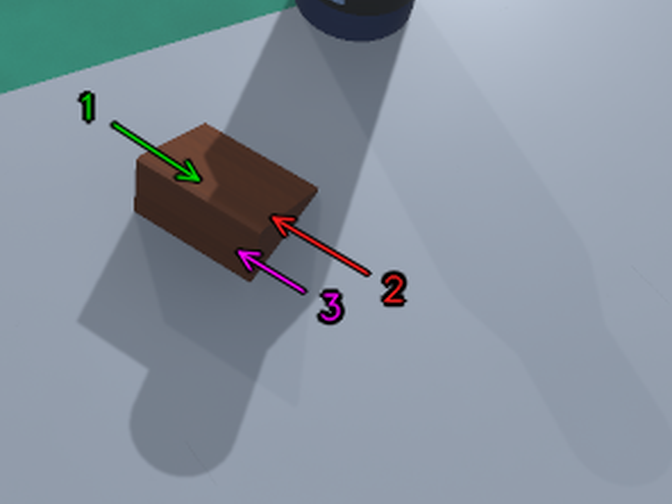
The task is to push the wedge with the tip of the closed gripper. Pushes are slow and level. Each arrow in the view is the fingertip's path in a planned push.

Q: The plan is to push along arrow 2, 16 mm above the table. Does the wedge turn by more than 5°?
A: No

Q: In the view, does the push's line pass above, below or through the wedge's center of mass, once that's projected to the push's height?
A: Through it

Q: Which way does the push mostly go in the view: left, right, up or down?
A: left

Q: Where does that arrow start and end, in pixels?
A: From (367, 273) to (273, 218)
